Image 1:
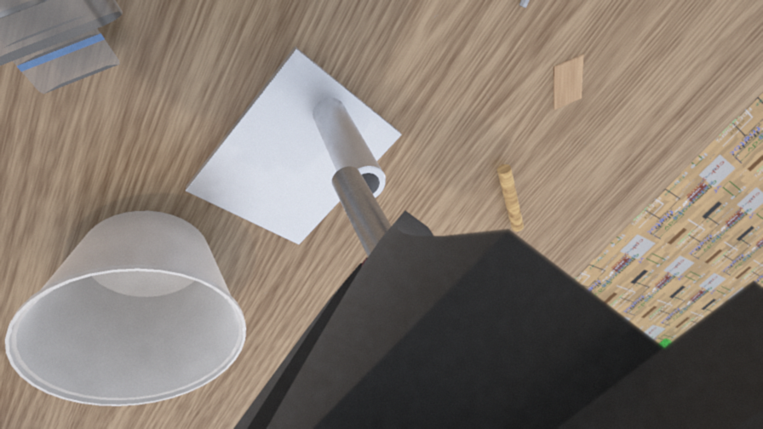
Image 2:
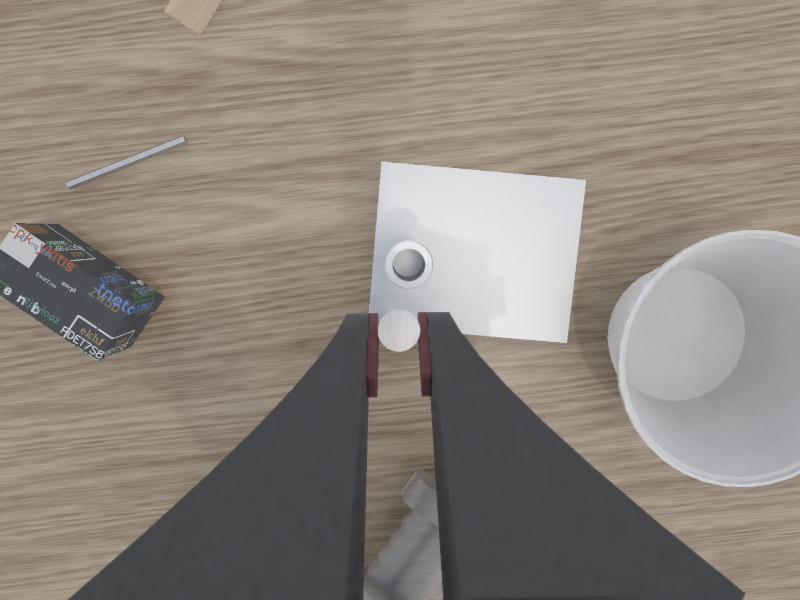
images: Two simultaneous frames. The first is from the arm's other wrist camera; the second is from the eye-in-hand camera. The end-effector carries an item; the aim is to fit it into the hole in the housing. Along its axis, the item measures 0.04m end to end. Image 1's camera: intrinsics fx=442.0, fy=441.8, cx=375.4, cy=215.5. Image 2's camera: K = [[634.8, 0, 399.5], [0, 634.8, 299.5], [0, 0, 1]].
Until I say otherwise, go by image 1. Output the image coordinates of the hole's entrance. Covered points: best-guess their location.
(365,185)
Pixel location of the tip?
(346,179)
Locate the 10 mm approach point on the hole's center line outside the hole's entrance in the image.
(375,202)
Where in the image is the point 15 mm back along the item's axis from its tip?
(364,212)
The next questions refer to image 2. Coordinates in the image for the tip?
(396,322)
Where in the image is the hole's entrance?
(408,264)
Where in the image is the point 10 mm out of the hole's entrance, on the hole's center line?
(409,266)
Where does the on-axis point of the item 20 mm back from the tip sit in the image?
(397,325)
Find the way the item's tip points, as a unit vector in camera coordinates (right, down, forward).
[-0.02, -0.01, 1.00]
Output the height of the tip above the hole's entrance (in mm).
12
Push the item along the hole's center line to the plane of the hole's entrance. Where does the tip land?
(396,316)
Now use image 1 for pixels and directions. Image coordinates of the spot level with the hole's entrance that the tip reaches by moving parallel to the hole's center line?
(336,157)
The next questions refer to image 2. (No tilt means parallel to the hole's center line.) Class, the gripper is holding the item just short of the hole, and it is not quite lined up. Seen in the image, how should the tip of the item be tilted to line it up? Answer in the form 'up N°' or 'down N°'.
up 5.6°
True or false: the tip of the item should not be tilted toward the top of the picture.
False
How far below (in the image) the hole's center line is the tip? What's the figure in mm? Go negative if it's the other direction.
15
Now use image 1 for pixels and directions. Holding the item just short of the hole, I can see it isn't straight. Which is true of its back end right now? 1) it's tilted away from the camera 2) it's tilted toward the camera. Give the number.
1
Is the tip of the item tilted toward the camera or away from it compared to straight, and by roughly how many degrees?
Toward the camera, 5.2°
